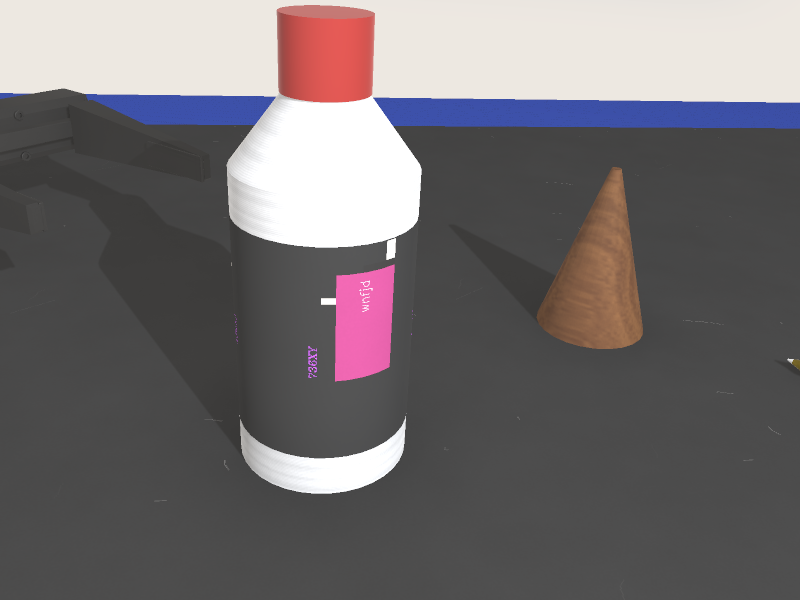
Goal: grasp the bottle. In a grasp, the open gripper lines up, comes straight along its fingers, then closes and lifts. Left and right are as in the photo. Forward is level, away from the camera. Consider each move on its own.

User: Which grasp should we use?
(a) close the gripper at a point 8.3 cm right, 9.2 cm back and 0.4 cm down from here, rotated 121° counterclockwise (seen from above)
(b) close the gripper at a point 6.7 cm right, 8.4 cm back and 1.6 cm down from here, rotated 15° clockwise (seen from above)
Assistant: (a)
